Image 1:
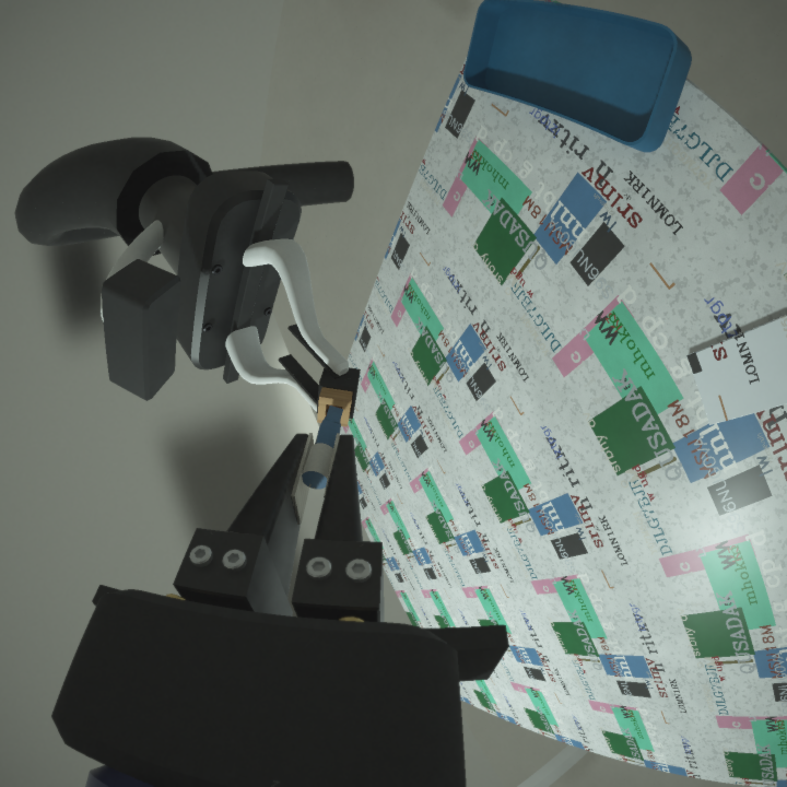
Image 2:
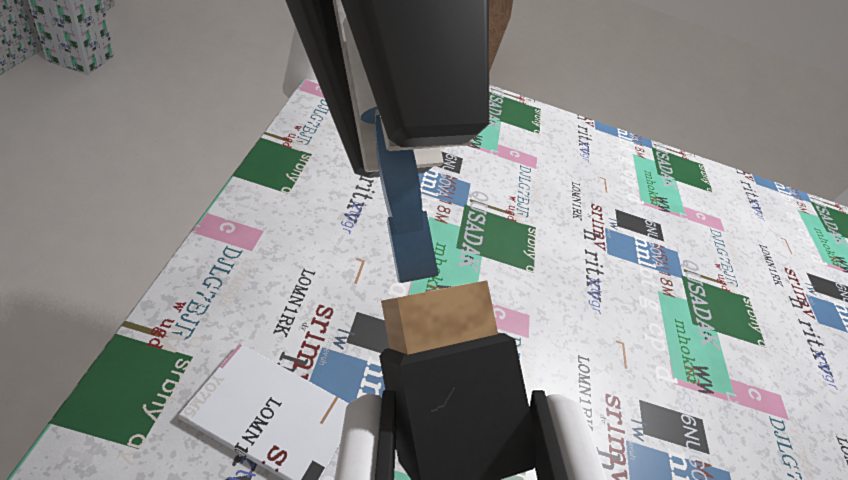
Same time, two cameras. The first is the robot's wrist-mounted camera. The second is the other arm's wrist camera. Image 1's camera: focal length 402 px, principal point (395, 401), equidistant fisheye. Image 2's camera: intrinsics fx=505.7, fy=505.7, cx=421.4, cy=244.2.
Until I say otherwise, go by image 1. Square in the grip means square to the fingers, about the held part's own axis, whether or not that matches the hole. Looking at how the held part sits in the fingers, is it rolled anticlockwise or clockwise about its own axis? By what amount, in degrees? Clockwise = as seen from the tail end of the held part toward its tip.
Clockwise, 18.3°
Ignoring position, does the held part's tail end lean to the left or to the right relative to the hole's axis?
Left
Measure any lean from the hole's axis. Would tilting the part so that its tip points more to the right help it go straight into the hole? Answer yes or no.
no
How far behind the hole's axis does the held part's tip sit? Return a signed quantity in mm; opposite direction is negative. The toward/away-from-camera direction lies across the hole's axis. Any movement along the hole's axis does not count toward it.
-1.4
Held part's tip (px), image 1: (335, 412)
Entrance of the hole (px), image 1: (333, 412)
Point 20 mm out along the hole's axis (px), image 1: (325, 445)
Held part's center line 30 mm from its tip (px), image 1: (319, 464)
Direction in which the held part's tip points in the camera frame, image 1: [0.05, -0.53, 0.85]
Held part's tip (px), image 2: (417, 279)
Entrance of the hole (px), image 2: (430, 291)
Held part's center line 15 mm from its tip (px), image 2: (397, 173)
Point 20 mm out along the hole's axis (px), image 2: (403, 150)
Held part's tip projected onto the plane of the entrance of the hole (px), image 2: (420, 293)
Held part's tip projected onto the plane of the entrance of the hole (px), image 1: (335, 409)
